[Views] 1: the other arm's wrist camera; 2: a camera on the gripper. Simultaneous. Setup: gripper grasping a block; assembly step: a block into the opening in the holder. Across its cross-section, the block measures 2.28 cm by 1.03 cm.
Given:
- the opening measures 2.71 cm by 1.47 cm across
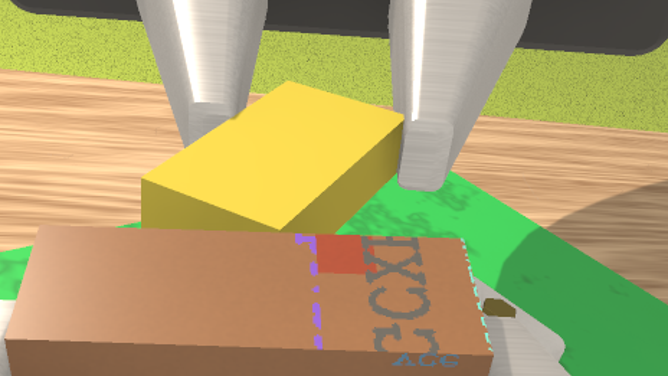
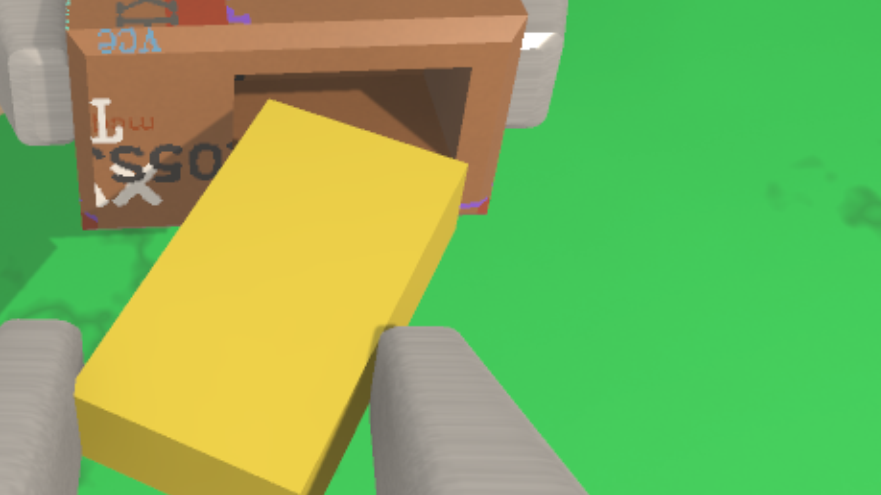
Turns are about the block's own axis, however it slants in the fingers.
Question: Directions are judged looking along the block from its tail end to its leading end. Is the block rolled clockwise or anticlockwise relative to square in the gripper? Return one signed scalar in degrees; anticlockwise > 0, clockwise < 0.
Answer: +1
